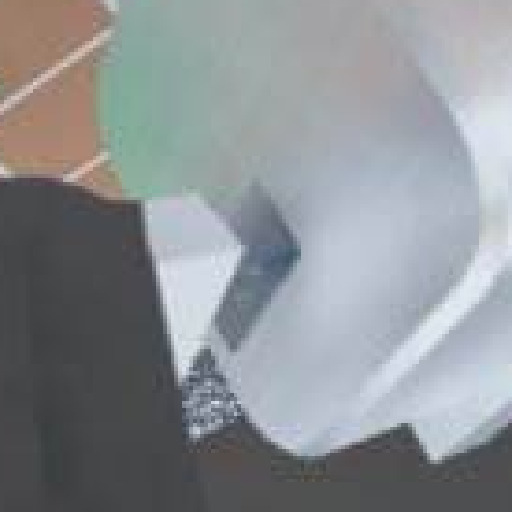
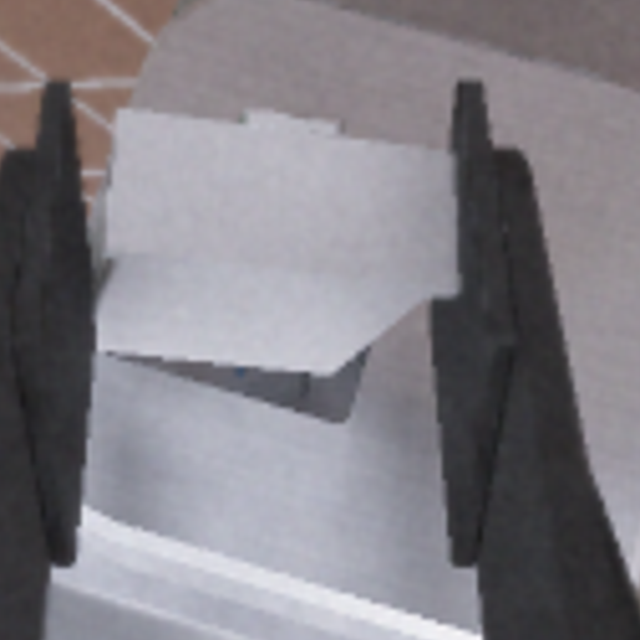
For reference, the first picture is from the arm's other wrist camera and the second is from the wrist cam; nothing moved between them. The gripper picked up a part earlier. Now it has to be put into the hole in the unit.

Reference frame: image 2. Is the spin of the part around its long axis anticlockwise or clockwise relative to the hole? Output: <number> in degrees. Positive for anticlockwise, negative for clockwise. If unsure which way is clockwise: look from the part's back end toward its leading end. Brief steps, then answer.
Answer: Across its leading end, its midline runs from (80, 295) to (338, 324)
Matched to the hole, that would run from (87, 265) to (333, 354)
So it's rolled about 14° anticlockwise
Final answer: +14
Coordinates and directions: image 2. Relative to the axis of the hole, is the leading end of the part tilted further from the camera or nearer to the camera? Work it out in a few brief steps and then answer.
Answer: Leading end at (211, 310)
20 mm back along its center line: (259, 242)
If it were straight, that would be at (201, 228)
The difference has a component of 18.9 px nearer to the camera
At about 14.09 px/mm, that's 18.9 / 14.09 = 1.3 mm
Its back end leans asin(1.3 / 20) = 4° that way, so its leading end points further from the camera
Final answer: further
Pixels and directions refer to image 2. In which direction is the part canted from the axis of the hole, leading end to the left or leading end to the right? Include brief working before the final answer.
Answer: Leading end at (211, 310)
20 mm back along its center line: (259, 242)
If it were straight, that would be at (201, 228)
The difference has a component of 56.8 px to the right
At about 14.64 px/mm, that's 56.8 / 14.64 = 3.9 mm
Its back end leans asin(3.9 / 20) = 11° that way, so its leading end points to the left
Final answer: left
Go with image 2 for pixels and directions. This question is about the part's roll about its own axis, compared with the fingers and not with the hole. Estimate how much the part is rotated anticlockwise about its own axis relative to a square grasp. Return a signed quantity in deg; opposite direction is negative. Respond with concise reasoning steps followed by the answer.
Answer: Across its leading end, its midline runs from (80, 295) to (338, 324)
Square in the fingers, that would run from (80, 304) to (338, 316)
So it's rolled about 4° clockwise
Final answer: -4
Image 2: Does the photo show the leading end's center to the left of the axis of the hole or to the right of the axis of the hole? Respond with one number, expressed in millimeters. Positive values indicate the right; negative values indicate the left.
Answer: -1.9
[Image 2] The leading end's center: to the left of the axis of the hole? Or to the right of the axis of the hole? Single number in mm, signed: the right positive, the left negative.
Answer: -1.9
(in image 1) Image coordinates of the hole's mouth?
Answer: (243, 271)
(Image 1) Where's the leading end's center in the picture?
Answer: (186, 298)
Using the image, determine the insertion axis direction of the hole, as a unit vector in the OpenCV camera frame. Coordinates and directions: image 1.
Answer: [0.91, -0.30, 0.28]
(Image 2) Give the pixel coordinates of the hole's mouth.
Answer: (238, 339)
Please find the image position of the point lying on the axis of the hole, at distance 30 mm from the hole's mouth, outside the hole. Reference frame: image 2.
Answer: (229, 218)
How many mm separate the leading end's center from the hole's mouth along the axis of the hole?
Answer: 5.8 mm
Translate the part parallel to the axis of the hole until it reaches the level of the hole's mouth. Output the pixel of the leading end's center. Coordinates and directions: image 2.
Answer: (214, 329)
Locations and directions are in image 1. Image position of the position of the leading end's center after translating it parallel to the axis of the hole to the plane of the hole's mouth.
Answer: (236, 281)
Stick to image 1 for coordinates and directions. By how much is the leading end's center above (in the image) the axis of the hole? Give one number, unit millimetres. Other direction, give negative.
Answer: -0.7
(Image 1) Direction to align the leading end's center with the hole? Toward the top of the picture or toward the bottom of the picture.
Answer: up
